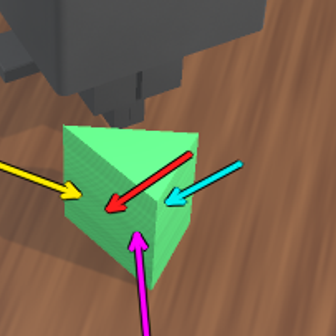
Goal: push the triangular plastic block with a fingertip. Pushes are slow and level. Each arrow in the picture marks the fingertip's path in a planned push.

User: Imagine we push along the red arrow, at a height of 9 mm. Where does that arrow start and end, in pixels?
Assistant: From (189, 154) to (108, 209)

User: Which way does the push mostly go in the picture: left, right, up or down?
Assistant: left

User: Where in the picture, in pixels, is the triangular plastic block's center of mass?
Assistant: (136, 199)

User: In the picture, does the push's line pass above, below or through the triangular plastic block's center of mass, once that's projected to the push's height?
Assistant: Above it

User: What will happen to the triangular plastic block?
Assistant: It slides, and turns counterclockwise by about 30° (seen from above).
